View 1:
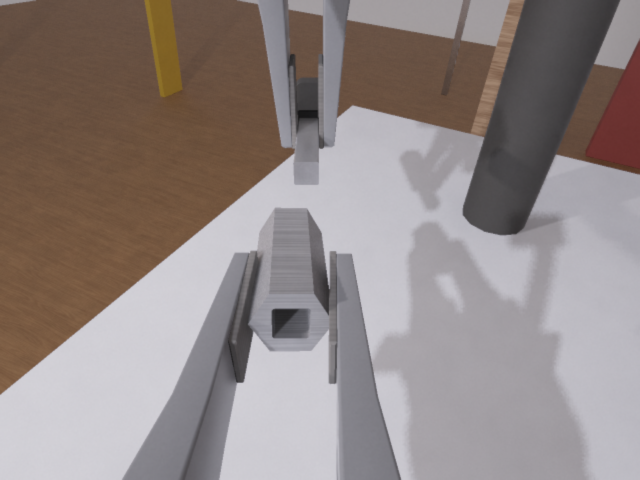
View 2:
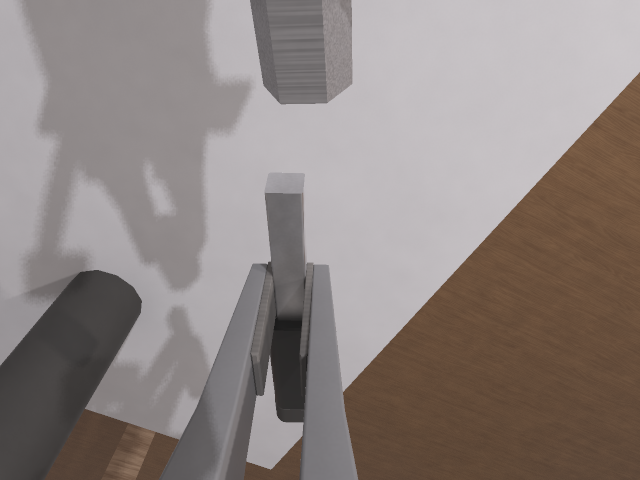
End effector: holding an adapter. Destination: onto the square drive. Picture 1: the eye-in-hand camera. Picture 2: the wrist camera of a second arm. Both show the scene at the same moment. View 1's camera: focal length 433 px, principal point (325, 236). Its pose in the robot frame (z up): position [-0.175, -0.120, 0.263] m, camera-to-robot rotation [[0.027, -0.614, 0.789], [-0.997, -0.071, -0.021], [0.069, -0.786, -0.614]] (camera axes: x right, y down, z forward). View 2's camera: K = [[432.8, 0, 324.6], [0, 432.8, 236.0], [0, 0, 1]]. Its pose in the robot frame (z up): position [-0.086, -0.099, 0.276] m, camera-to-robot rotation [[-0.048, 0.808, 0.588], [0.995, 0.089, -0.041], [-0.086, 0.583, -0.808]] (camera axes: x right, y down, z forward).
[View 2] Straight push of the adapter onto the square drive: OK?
Not yet. Tilt the adapter's back end 4° right and 5° away from the camera, pivoting on its leading end. Twist it 3° counterclockwise, as seen from its back end. Move the adapter 6.5 mm left and 12.3 mm toward the camera. Then push it straight on.
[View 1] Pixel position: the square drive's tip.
(306, 173)
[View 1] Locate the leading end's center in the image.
(290, 231)
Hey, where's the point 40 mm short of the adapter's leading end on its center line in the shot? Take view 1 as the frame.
(291, 302)
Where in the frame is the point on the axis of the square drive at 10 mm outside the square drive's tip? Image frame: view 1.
(305, 186)
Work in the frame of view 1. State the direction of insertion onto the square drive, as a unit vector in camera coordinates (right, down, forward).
[-0.01, -0.56, 0.83]
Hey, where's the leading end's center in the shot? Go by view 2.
(307, 85)
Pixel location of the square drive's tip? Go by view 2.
(285, 182)
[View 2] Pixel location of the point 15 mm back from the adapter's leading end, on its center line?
(302, 20)
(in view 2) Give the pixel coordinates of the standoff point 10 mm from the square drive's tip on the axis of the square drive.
(283, 146)
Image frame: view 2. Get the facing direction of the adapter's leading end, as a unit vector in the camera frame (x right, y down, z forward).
[0.05, 0.71, 0.70]
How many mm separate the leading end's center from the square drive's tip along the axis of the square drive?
19.8 mm
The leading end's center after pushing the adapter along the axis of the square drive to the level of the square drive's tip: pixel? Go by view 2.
(308, 157)
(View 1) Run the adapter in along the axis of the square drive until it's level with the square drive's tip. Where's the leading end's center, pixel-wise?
(293, 203)
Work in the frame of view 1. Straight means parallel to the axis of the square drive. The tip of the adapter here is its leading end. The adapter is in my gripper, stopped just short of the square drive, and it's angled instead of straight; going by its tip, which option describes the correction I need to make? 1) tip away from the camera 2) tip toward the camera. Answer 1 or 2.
2
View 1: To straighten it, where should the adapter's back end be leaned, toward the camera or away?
It should be leaned away from the camera.
